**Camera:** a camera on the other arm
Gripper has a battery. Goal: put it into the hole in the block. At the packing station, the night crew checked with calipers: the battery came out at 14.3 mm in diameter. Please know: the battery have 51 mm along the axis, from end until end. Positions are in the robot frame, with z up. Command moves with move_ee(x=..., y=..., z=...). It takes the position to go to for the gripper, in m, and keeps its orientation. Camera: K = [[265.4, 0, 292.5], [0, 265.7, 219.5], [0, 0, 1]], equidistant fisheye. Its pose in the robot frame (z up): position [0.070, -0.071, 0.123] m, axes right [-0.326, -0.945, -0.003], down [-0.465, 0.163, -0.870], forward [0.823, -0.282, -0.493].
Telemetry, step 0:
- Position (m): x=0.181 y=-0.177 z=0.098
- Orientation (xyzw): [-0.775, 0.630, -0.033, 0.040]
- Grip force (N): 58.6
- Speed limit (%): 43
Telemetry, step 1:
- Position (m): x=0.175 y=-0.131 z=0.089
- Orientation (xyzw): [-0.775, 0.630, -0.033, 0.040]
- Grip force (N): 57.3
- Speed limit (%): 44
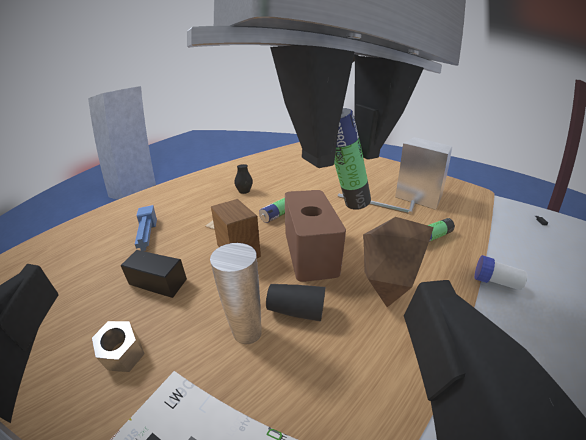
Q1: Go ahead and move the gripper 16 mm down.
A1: move_ee(x=0.175, y=-0.131, z=0.073)
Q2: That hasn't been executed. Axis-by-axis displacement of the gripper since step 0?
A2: x=-0.006 y=0.046 z=-0.009
